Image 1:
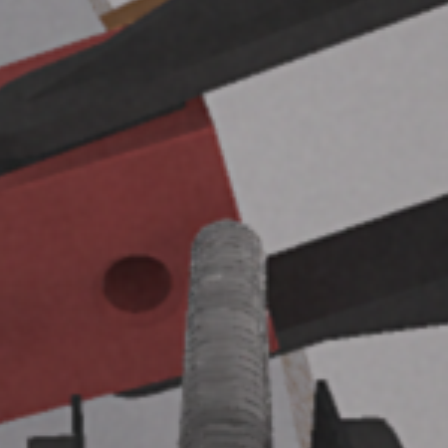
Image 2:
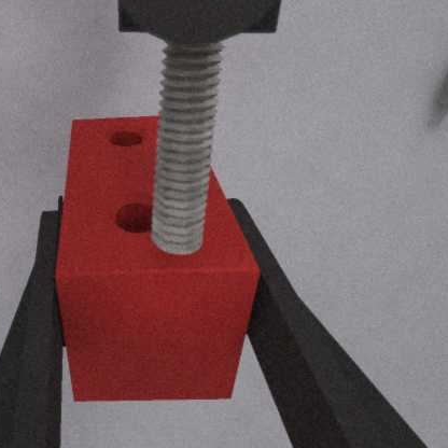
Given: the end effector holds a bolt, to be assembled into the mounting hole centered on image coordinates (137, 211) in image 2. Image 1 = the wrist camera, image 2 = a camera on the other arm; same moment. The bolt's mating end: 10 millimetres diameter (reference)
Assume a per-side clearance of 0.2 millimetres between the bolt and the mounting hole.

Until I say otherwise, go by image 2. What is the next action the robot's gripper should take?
Tilt the bolt's back end 10° nearer to the camera, pivoting on its tip. Shift the bolt 8.4 mm to the left and 12.9 mm further from the camera. Then push it straight in.
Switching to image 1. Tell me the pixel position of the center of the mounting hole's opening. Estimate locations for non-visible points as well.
(138, 290)
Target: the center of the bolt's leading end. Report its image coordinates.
(227, 249)
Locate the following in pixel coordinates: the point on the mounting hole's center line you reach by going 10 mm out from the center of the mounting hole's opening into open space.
(145, 331)
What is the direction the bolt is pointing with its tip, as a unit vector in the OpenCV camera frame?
[0.17, -0.49, 0.85]
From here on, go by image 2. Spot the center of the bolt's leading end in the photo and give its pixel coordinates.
(176, 239)
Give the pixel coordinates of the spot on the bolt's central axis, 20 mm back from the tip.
(184, 144)
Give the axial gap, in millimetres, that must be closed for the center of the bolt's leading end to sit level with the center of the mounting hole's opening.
5.2 mm
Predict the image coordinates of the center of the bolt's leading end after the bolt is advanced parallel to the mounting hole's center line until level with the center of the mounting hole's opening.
(174, 258)
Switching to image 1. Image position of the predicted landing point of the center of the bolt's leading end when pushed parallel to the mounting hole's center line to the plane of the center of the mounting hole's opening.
(221, 229)
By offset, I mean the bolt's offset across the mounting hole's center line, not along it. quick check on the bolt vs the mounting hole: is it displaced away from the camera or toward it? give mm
toward the camera, 7.2 mm
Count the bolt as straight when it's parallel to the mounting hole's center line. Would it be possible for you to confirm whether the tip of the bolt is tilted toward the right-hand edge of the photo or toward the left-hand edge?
It is tilted toward the right-hand edge.
